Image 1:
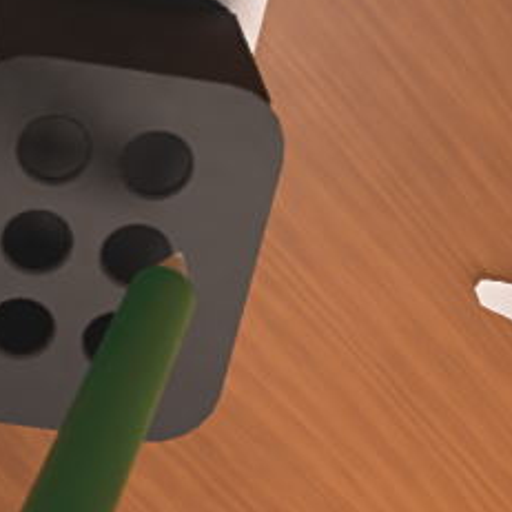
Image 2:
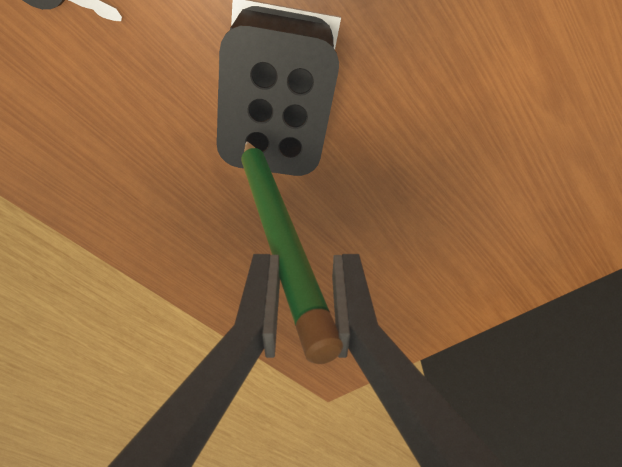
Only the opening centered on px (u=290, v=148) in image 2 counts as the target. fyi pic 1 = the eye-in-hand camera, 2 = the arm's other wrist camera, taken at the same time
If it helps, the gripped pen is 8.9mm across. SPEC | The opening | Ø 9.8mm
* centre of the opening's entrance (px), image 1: (54, 150)
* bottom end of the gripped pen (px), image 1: (179, 255)
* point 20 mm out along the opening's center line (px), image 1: (58, 212)
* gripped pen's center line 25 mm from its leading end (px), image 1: (143, 338)
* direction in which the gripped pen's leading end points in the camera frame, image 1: [0.27, -0.44, 0.86]
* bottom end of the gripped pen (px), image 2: (247, 142)
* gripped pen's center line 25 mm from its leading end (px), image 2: (258, 174)
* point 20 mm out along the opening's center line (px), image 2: (288, 170)
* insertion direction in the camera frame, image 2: [0.00, -0.61, 0.79]
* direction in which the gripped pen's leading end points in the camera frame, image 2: [-0.28, -0.62, 0.74]
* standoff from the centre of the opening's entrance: 14 mm
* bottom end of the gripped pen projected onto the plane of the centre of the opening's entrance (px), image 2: (250, 128)
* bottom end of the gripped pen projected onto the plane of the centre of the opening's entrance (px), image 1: (170, 210)
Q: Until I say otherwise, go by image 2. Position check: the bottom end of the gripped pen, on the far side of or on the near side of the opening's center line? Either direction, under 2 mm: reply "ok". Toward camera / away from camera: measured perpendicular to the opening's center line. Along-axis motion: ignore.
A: near side
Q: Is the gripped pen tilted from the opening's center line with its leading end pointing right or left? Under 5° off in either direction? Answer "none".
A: left
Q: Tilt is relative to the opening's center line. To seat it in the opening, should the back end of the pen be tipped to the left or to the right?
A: left
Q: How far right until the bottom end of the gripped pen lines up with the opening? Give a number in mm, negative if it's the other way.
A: +18
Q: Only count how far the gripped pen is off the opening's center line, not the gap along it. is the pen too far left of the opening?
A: yes
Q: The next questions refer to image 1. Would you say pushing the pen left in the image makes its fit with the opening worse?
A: No
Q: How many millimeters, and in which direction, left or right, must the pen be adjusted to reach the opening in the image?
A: 15 mm, left
